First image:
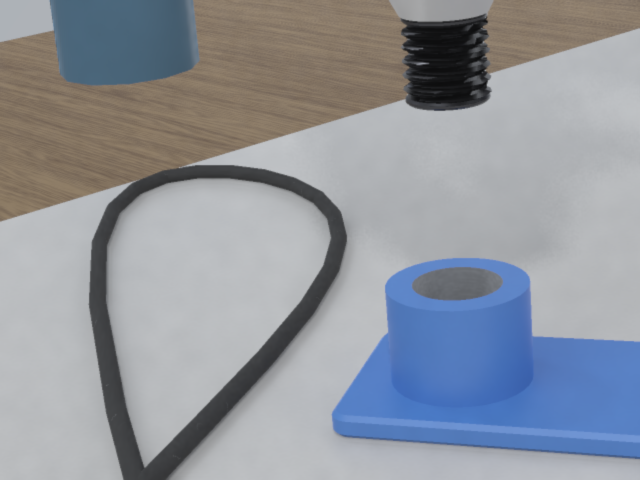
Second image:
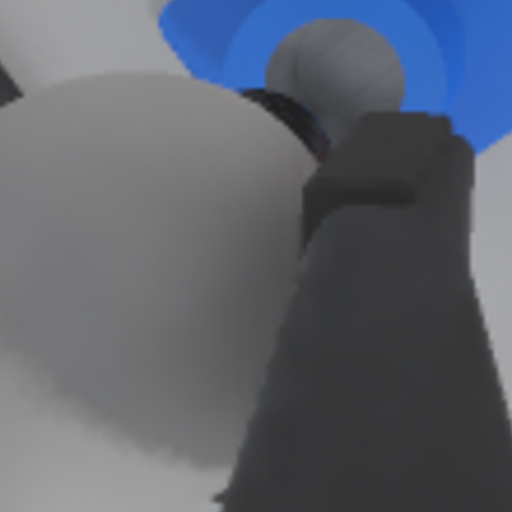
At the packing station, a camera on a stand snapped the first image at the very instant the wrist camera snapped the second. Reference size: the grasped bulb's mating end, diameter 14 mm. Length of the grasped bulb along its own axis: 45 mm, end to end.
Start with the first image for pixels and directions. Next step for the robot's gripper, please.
It's lined up and straight, so push it straight in.

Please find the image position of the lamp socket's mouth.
[457, 283]

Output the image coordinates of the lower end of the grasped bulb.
[448, 100]

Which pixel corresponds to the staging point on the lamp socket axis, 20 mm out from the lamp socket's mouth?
[450, 167]

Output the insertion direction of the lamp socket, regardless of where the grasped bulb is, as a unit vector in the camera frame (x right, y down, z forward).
[0.08, 0.94, 0.33]

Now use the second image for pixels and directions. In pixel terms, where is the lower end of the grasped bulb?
[255, 163]

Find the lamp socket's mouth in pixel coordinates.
[334, 85]

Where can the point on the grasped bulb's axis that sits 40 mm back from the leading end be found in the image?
[63, 347]

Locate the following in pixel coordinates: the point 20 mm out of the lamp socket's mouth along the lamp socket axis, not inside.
[287, 132]

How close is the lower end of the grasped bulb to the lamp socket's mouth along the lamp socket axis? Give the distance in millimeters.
31 mm

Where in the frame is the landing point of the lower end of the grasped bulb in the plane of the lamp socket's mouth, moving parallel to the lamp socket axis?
[336, 85]

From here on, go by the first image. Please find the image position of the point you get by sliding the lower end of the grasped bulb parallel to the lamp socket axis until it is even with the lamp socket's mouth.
[457, 283]
